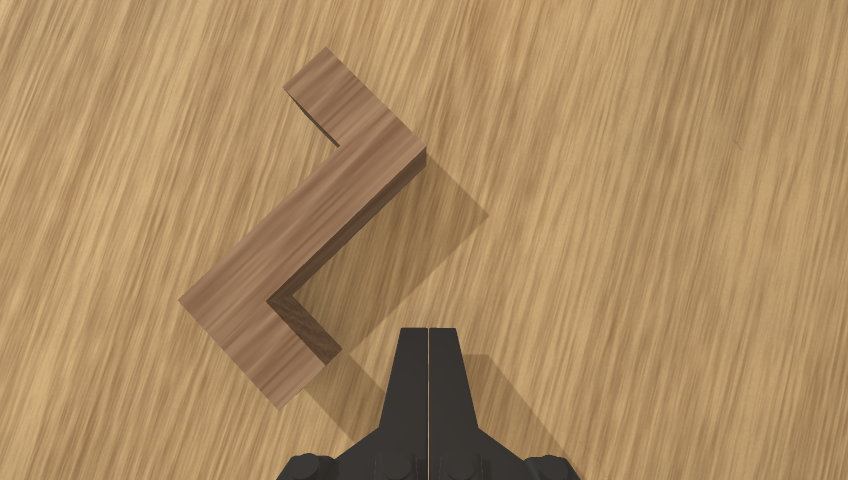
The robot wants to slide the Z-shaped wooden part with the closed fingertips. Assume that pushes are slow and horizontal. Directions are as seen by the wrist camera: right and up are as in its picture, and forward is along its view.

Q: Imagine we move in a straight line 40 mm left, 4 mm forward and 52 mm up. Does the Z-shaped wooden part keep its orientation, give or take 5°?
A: No
